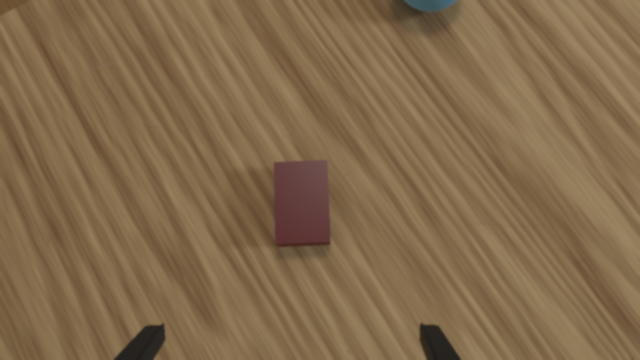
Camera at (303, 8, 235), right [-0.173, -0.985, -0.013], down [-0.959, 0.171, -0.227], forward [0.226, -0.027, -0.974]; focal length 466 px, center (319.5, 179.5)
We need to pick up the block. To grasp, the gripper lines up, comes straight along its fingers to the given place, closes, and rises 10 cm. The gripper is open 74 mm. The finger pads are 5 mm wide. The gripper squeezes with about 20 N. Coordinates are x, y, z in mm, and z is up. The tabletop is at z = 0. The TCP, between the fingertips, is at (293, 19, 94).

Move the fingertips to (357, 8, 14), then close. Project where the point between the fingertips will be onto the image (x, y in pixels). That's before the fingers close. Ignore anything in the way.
(305, 178)

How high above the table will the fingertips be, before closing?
14 mm

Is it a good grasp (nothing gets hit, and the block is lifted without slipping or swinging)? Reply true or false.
true
